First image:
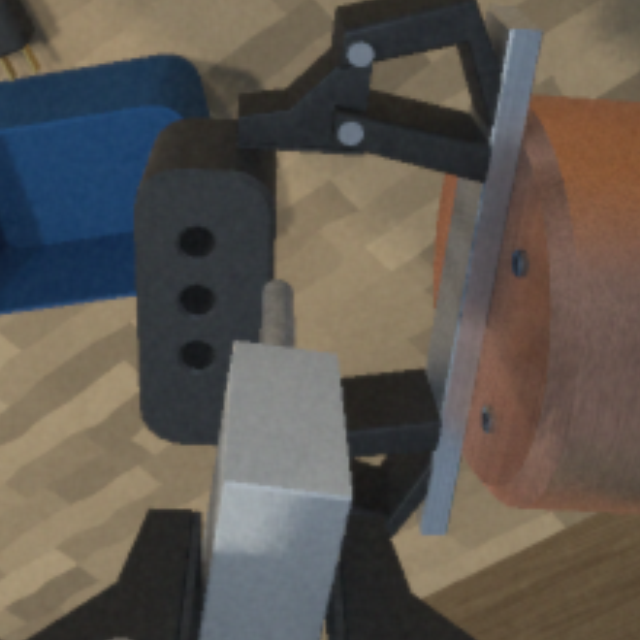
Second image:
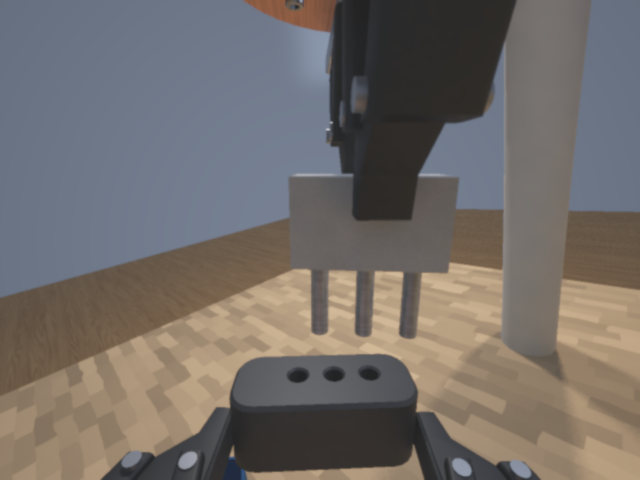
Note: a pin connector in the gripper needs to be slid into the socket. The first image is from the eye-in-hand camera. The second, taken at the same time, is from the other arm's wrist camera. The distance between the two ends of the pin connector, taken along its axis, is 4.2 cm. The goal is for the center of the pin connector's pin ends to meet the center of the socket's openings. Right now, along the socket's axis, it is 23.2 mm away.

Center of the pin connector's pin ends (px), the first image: (266, 359)
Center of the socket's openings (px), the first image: (197, 302)
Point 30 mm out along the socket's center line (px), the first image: (177, 424)
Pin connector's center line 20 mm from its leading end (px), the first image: (264, 461)
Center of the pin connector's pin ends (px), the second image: (363, 332)
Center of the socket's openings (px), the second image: (333, 373)
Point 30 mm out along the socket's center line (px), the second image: (335, 290)
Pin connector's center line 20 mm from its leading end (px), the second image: (365, 263)
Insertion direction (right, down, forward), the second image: [0.00, 0.97, 0.24]
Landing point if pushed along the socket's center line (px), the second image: (360, 402)
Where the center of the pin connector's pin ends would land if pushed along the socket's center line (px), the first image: (269, 273)

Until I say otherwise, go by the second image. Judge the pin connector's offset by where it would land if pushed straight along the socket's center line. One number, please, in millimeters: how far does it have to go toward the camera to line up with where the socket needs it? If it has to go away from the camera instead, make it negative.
-11.8 mm

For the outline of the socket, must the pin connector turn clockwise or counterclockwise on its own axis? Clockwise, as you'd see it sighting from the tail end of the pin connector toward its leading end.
Counterclockwise

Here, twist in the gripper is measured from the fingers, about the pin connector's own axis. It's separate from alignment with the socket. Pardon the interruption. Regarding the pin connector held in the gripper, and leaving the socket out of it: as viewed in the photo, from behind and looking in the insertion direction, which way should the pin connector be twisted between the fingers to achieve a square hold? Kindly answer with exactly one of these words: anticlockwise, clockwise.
anticlockwise

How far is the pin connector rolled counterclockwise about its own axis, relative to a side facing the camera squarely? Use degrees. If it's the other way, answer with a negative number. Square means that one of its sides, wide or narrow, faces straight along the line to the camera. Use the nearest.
5

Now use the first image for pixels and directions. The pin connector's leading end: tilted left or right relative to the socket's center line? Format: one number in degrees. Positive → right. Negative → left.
-1
